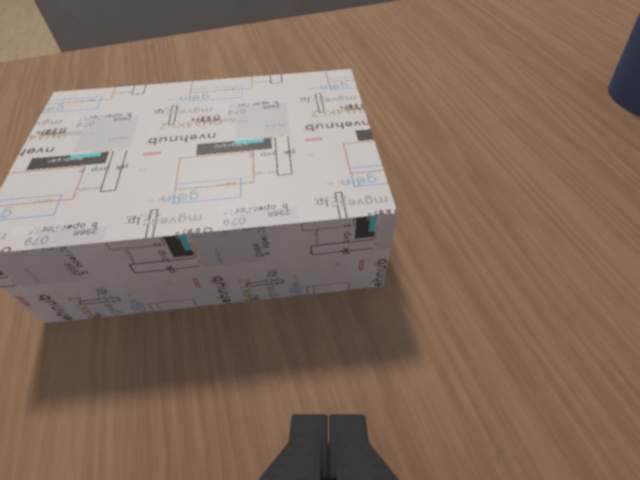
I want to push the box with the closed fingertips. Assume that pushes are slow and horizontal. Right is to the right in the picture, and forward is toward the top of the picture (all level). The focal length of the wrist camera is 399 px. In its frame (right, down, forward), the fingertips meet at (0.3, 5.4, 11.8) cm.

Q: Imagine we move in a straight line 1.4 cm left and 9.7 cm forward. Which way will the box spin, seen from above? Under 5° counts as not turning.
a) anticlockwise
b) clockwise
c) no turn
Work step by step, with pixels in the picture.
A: The push goes from (328, 423) to (294, 192).
In the picture, it goes mostly up.
The center of mass is at (211, 185). Projected to the push's height, it's at (219, 211).
The push's line passes right of the center of mass.
Pushing up, right of the center of mass, turns it counterclockwise.
Answer: a

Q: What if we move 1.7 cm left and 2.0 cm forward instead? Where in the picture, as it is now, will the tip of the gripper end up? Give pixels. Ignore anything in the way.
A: (275, 357)

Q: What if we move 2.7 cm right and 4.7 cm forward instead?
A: (400, 287)
